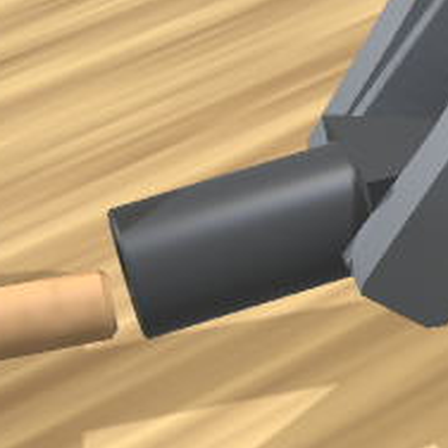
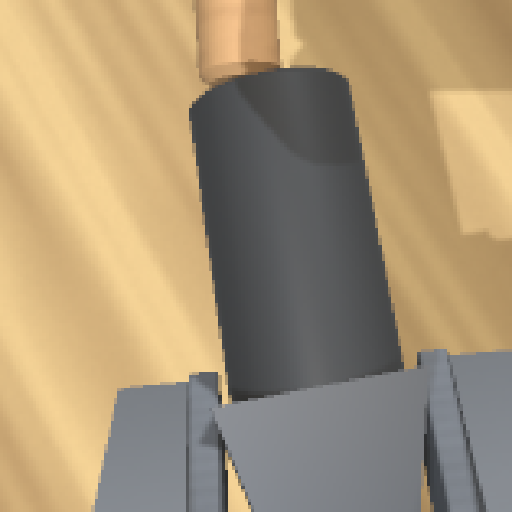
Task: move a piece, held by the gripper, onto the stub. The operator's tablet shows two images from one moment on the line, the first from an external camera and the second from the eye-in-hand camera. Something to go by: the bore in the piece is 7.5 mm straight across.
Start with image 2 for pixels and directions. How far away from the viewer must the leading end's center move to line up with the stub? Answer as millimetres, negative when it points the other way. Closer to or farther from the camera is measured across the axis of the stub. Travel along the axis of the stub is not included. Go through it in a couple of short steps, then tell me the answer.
Image 2: leading end at (269, 96), stub at (240, 82)
Image 1: leading end at (126, 274), stub at (113, 302)
Let g be the gap along the axis, d the offset away from image 2's camera, and s the offset to the right in image 2
s ≈ 2.2 mm
In image 2 it looks 1.3 mm out along the axis: 0.97 g + 0.25 d = 1.3
In image 1 it looks -2.4 mm across the axis (down is positive): 0.86 d - 0.51 s = -2.4
Solving: g = 1.7 mm, d = -1.5 mm
So: 1.5
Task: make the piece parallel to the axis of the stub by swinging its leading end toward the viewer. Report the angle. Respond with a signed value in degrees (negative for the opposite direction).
4
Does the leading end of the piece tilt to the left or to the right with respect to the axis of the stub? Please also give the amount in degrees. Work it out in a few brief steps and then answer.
Leading end at (269, 96)
30 mm back along its center line: (336, 495)
If it were straight, that would be at (299, 503)
The difference has a component of 36.6 px to the right
At about 13.75 px/mm, that's 36.6 / 13.75 = 2.7 mm
Its rear end leans asin(2.7 / 30) = 5° that way, so its leading end points to the left
So: left, 5 degrees
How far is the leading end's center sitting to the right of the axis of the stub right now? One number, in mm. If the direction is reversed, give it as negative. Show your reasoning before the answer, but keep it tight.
Leading end at (269, 96), stub at (240, 82)
Gap along the axis ≈ 1.7 mm
Pushed straight on, it lands at (267, 75)
Its miss has a component of 27.1 px to the right
Scale that way ≈ 12.21 px/mm
Offset = 27.1 / 12.21 = 2.2 mm
So: 2.2
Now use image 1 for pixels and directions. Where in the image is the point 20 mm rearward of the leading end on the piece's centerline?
(321, 215)
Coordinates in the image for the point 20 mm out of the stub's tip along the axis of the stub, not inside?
(316, 263)
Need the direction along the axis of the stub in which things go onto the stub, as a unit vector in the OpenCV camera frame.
[-0.98, 0.18, -0.10]
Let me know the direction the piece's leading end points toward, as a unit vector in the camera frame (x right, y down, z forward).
[-0.95, 0.28, -0.15]
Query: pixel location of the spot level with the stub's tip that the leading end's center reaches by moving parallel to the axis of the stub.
(108, 278)
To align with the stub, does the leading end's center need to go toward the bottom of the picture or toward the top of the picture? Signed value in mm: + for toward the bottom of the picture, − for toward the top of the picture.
2.4
